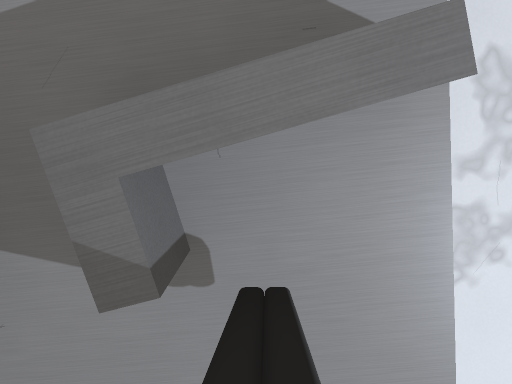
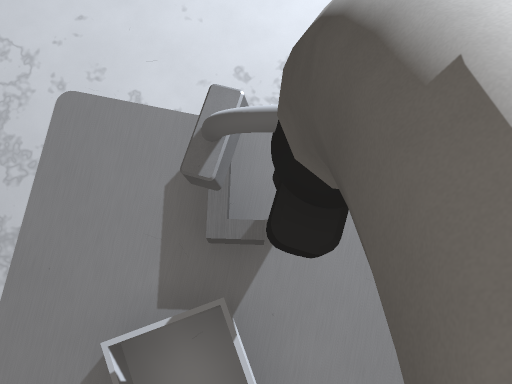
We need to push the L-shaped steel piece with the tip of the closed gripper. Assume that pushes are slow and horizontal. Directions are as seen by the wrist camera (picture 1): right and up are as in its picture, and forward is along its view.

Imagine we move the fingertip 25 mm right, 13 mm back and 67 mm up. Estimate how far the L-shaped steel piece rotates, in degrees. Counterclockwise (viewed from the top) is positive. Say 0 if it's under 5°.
19

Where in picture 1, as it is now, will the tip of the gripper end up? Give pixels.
(366, 53)

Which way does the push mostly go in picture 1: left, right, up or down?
up

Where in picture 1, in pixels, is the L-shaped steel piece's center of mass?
(220, 136)

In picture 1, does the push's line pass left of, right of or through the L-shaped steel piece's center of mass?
Right of it

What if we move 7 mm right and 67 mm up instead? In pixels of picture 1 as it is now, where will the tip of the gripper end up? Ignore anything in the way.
(288, 69)
